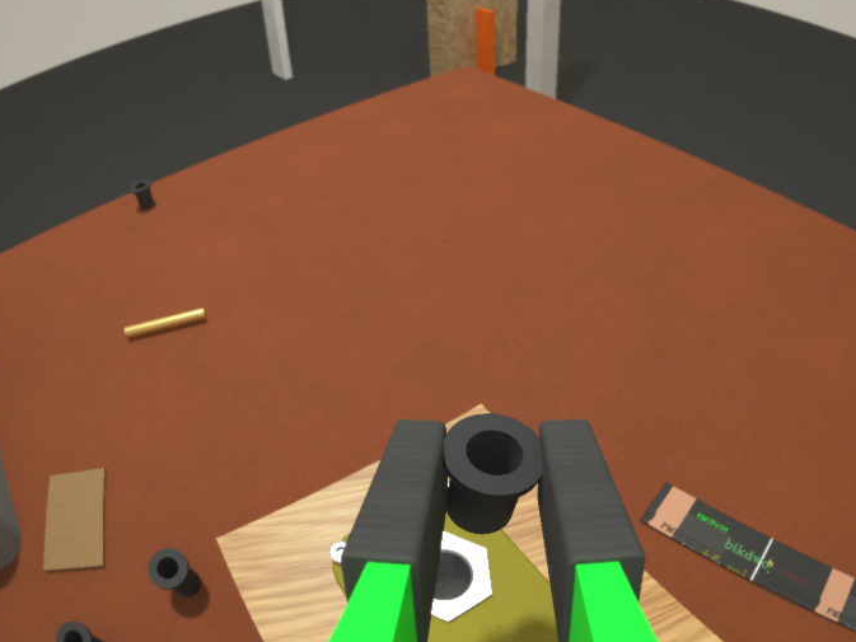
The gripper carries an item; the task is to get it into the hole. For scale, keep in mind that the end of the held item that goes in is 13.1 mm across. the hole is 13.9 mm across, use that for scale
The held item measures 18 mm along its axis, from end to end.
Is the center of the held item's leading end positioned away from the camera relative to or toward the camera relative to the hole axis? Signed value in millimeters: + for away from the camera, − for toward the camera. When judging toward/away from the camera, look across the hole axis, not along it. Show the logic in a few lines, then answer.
Bottom at (479, 505), hole at (444, 574)
Gap along the axis ≈ 47.8 mm
Pushed straight in, it lands at (483, 577)
Its miss has a component of 7.3 px toward the camera
Scale that way ≈ 3.4 px/mm
Offset = 7.3 / 3.4 = 2.1 mm
=> -2.1
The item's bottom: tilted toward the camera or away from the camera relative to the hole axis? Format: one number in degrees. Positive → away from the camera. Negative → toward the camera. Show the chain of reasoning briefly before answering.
Bottom at (479, 505)
10 mm back along its center line: (487, 477)
If it were straight, that would be at (478, 482)
The difference has a component of 4.1 px away from the camera
At about 4.82 px/mm, that's 4.1 / 4.82 = 0.9 mm
Its back end leans asin(0.9 / 10) = 5° that way, so its bottom points toward the camera
=> -5
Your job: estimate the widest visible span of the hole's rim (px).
53 px
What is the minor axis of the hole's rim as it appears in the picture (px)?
47 px
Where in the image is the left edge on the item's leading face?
(445, 506)
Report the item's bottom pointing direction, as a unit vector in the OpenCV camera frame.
[-0.16, 0.88, 0.45]
